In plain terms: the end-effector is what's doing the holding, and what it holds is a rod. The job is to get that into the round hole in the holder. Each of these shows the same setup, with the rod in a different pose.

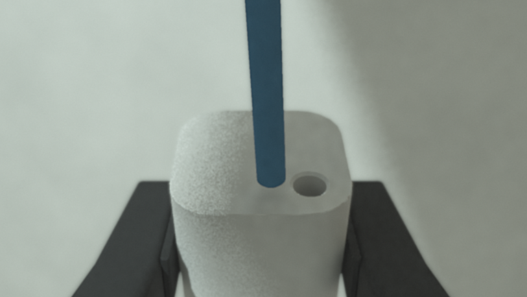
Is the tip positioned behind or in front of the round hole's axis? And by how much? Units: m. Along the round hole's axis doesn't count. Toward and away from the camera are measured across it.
In front, 0.0025 m

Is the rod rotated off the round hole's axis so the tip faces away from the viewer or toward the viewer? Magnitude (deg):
Toward, 0.5°

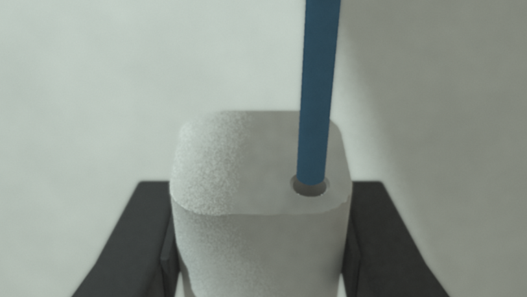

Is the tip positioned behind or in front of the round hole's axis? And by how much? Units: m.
0.0000 m

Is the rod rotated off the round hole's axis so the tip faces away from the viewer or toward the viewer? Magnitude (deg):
0.0°

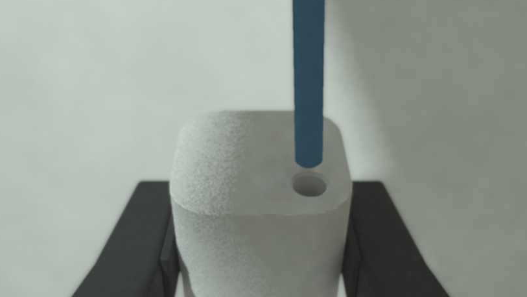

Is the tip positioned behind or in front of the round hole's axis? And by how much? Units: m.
Behind, 0.0028 m

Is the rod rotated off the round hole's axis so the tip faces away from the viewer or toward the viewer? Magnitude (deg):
Toward, 4.8°

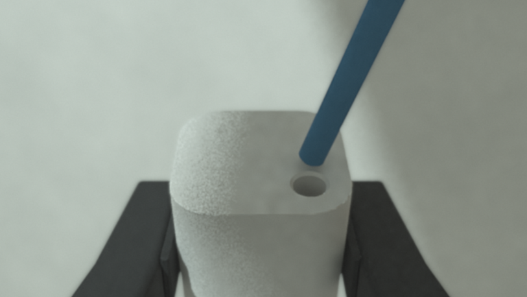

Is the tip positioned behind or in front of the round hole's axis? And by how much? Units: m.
Behind, 0.0054 m

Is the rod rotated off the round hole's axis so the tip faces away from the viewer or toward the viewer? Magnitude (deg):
Away, 2.9°

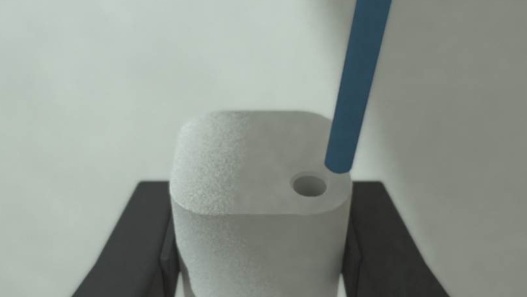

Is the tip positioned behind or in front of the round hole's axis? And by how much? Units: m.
Behind, 0.0015 m

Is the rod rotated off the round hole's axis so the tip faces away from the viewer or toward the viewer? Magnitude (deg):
Toward, 1.5°

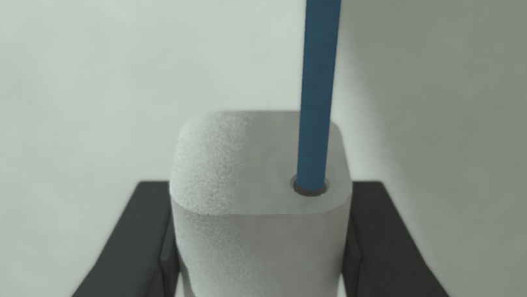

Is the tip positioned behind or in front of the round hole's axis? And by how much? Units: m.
In front, 0.0002 m

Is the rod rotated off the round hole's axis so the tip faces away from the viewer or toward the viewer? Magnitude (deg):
Toward, 0.6°

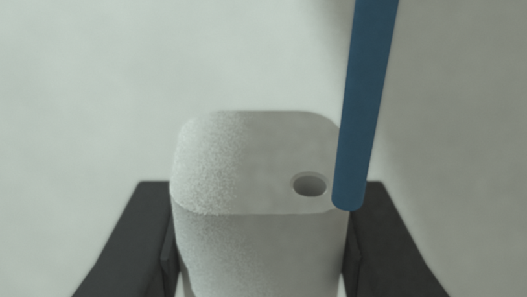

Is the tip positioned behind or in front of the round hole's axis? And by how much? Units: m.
In front, 0.0080 m

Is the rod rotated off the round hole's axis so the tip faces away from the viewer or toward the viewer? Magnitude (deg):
Away, 6.0°

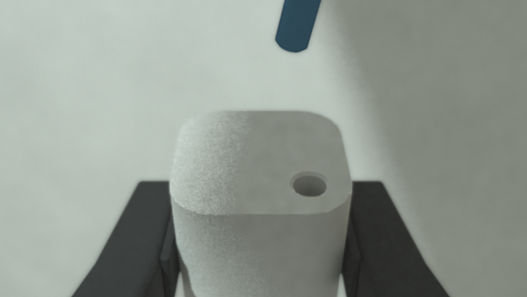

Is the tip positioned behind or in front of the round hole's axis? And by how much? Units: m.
In front, 0.0016 m
